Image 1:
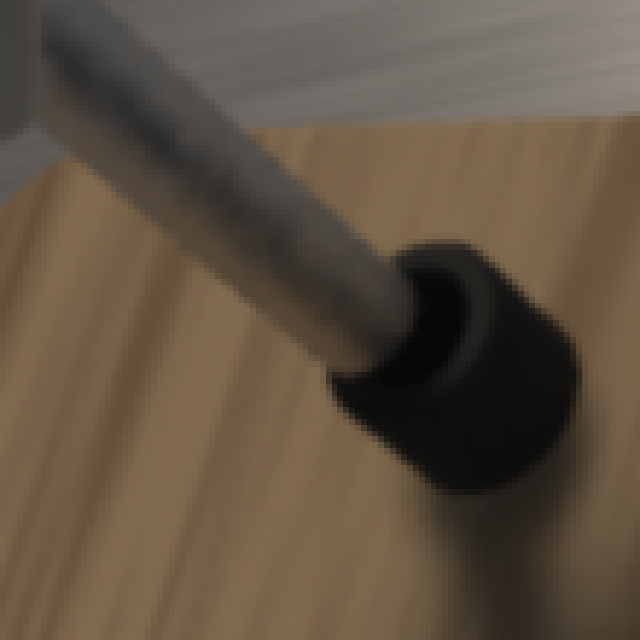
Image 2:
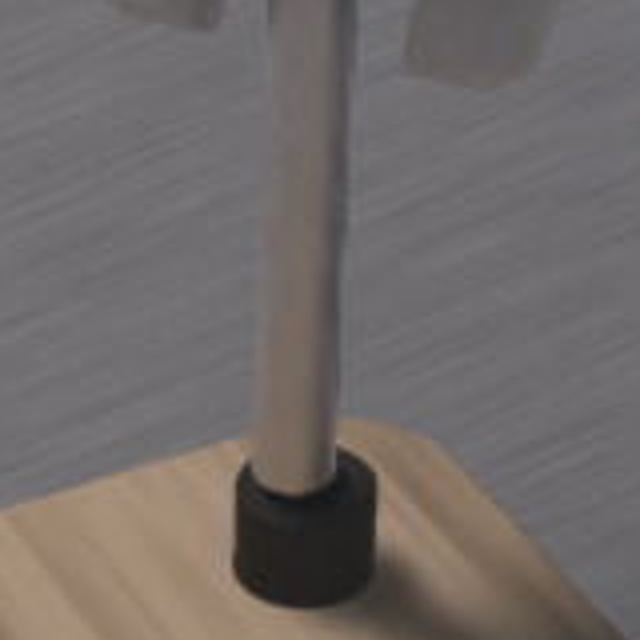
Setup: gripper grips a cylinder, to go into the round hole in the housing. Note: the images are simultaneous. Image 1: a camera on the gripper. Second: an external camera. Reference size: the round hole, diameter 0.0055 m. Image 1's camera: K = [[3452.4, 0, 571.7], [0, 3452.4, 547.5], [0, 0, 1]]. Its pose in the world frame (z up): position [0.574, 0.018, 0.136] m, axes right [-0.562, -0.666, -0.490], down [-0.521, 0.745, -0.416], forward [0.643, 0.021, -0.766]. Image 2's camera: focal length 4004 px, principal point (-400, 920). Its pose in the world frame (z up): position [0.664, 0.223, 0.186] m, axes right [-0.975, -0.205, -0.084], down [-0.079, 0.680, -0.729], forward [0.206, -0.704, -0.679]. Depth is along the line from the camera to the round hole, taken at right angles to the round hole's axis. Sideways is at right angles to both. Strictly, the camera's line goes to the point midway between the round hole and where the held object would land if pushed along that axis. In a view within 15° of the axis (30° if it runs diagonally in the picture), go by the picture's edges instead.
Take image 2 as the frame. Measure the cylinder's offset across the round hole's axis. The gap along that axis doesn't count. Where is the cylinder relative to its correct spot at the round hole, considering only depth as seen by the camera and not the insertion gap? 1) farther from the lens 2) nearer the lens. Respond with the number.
2
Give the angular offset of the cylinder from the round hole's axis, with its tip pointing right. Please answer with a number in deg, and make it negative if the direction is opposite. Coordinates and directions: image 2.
0
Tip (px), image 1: (363, 320)
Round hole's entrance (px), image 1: (408, 328)
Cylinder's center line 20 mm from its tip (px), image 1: (75, 69)
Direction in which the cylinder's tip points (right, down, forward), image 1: [0.49, 0.42, 0.77]
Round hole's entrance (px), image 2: (306, 479)
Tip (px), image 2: (293, 469)
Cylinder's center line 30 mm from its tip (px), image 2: (311, 44)
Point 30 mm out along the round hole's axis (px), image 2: (325, 59)
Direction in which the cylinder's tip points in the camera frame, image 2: [0.08, 0.73, 0.68]
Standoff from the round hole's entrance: 1.5 mm
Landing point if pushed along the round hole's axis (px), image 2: (293, 488)
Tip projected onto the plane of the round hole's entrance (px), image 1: (383, 337)
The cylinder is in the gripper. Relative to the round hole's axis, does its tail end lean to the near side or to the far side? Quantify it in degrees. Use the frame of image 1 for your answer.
0°
